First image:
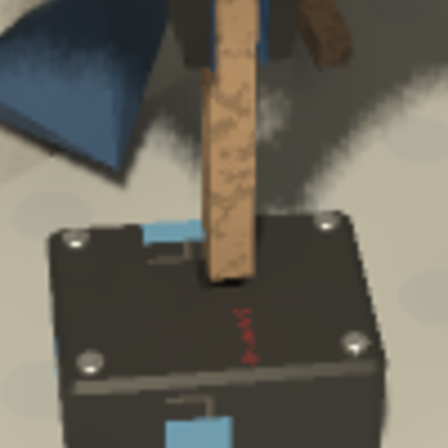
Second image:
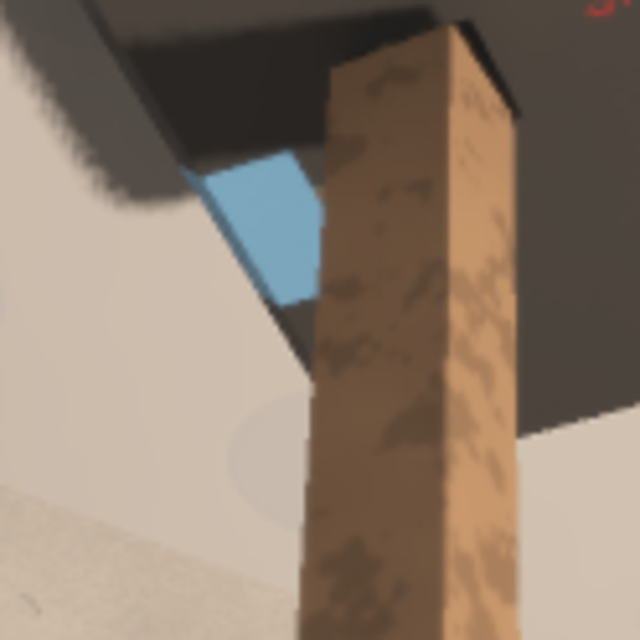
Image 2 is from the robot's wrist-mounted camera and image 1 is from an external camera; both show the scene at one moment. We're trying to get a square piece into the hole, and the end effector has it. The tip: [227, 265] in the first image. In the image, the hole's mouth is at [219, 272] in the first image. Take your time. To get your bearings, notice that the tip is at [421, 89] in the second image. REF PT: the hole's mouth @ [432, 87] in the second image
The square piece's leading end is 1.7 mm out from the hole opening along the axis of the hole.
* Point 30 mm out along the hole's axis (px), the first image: [219, 141]
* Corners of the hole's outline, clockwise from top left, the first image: [195, 260], [238, 257], [244, 285], [200, 288]
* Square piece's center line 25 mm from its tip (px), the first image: [228, 156]
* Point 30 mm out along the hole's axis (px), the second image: [425, 491]
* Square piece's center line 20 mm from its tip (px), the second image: [416, 347]
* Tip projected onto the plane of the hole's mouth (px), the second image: [422, 70]
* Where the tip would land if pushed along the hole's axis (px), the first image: [227, 271]

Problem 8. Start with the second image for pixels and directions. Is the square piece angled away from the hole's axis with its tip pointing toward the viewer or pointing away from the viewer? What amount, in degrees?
0°

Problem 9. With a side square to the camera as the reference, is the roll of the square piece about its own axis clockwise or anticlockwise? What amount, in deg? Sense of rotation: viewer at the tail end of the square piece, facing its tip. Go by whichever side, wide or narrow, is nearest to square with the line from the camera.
Anticlockwise, 28°

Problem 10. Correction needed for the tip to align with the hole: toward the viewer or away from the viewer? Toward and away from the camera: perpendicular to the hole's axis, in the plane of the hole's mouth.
Away

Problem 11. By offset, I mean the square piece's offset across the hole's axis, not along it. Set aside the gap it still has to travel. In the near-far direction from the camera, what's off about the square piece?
It's too near the camera.

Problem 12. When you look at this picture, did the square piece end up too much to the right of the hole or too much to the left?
left

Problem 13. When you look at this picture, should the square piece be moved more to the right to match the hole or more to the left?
right

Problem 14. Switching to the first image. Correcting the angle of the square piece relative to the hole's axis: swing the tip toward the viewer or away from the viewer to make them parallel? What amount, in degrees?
0°
